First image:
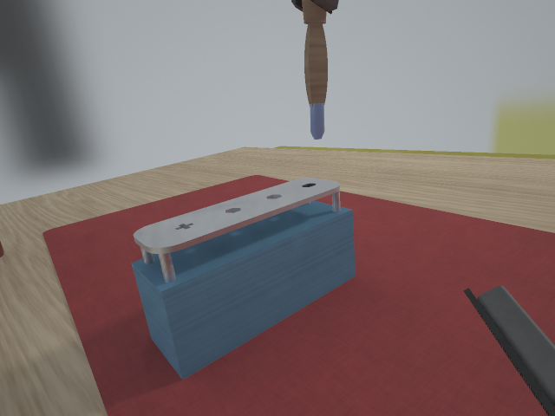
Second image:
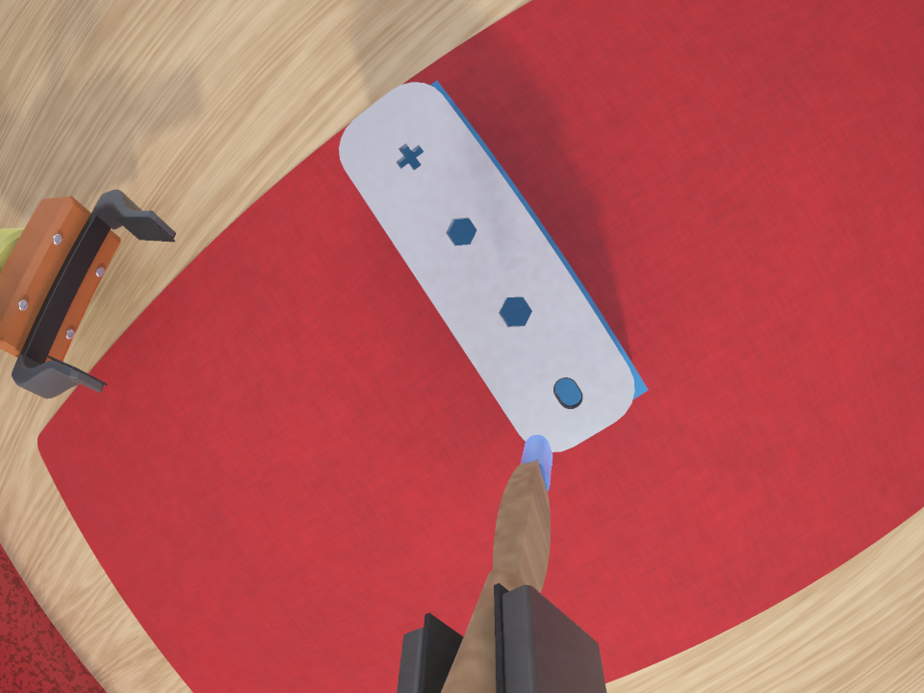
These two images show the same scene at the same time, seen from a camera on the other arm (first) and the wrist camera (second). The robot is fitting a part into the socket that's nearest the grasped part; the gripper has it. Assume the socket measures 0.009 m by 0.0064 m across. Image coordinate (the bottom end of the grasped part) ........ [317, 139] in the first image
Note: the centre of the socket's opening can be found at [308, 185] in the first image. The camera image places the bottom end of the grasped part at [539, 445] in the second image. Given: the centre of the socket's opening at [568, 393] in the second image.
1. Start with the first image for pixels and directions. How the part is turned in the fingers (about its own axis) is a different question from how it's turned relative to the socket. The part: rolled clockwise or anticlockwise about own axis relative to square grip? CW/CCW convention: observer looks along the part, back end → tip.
Clockwise
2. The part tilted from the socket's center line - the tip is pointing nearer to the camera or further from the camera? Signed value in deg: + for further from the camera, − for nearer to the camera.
-1
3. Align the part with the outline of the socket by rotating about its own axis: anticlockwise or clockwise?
Anticlockwise
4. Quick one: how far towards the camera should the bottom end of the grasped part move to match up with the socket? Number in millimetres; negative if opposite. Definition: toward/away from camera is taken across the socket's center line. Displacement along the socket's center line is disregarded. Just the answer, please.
-4.9
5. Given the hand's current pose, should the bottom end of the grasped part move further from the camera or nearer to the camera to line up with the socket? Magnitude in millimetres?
4.9 mm further
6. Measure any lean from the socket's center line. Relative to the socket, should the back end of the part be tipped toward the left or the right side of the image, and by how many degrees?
Toward the left side, 3 degrees
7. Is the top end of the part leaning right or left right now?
Right
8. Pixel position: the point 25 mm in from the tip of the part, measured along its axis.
[316, 94]
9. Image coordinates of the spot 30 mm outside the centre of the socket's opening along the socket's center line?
[304, 137]
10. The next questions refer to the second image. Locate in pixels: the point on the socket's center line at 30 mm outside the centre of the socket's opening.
[566, 421]
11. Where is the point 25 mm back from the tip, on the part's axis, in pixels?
[532, 490]
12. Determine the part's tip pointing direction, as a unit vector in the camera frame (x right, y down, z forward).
[0.19, -0.20, 0.96]
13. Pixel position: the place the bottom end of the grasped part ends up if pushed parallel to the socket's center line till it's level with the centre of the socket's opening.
[546, 414]
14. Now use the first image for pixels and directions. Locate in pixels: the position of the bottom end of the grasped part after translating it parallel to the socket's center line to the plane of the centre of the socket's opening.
[321, 186]
